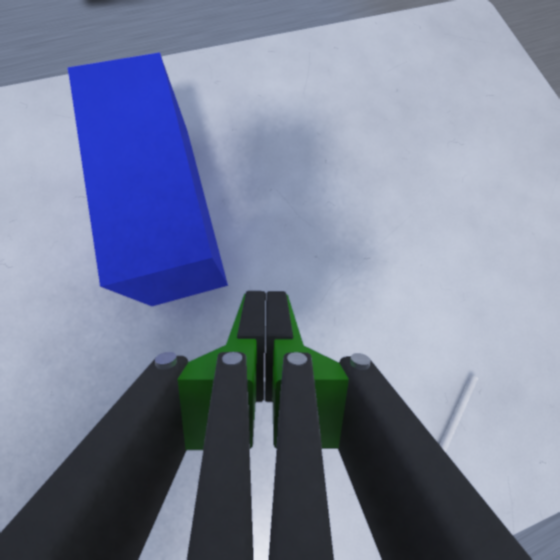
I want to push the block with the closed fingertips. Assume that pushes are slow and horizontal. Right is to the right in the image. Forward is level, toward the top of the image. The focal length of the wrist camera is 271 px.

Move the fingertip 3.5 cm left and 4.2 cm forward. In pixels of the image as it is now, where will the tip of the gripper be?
(187, 223)

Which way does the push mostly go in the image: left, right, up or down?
up

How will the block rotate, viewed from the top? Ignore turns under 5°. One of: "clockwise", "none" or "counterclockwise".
none

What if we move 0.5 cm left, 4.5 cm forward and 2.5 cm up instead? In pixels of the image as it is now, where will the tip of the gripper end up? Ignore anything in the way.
(252, 187)

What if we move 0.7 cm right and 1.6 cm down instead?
(279, 322)
